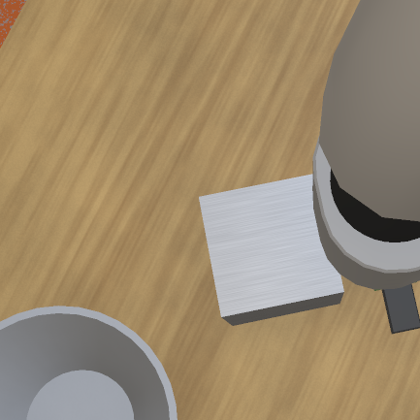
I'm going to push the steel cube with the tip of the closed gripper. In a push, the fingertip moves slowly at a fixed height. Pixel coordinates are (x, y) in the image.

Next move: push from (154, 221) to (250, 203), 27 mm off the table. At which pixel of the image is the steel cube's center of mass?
(273, 253)

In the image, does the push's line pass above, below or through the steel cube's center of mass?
Above it

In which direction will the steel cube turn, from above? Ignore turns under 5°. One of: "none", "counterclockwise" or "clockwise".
clockwise
